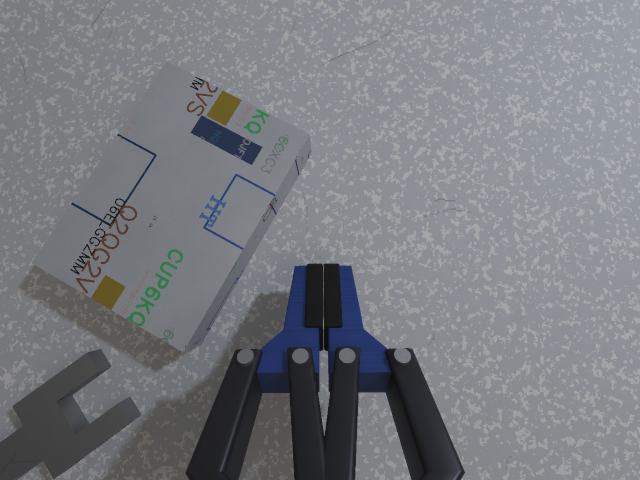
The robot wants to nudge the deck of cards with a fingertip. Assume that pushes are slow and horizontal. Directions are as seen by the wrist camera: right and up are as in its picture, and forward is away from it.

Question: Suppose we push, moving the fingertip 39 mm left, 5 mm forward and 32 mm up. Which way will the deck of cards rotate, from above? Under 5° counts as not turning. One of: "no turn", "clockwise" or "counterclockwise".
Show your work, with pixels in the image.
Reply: The push goes from (323, 276) to (221, 192).
In the image, it goes mostly left.
The center of mass is at (184, 203). Projected to the push's height, it's at (178, 200).
The push's line passes above the center of mass.
Pushing left, above the center of mass, turns it counterclockwise.
Answer: counterclockwise
